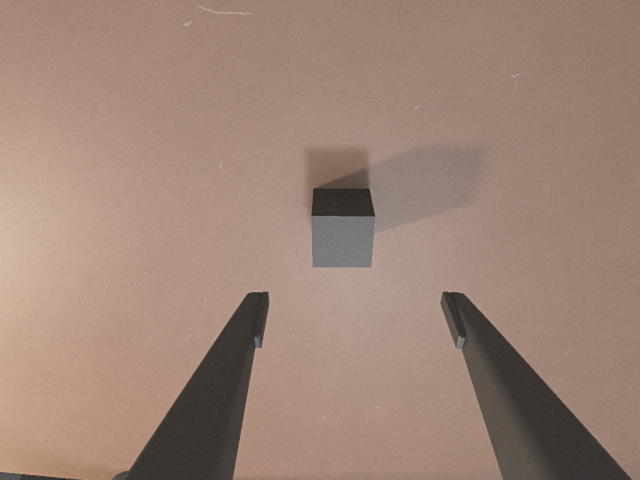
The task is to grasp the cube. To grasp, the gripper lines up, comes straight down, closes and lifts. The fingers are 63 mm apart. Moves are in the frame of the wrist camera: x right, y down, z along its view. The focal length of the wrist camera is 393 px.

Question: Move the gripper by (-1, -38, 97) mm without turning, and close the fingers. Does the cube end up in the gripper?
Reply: Yes

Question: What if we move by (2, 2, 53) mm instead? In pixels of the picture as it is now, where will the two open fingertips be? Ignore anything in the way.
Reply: (285, 284) and (411, 285)

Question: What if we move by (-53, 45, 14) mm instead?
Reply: (141, 404) and (297, 405)

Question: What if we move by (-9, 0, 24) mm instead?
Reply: (254, 288) and (401, 288)

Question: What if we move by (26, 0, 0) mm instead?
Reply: (339, 297) and (512, 298)
